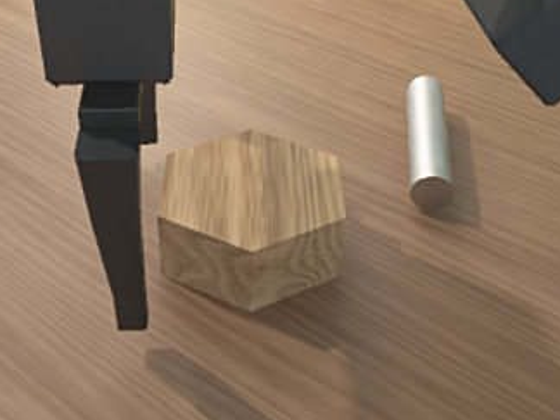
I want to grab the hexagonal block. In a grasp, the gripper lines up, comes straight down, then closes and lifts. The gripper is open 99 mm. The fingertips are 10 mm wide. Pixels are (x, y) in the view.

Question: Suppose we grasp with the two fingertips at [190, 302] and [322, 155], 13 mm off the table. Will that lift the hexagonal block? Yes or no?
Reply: Yes
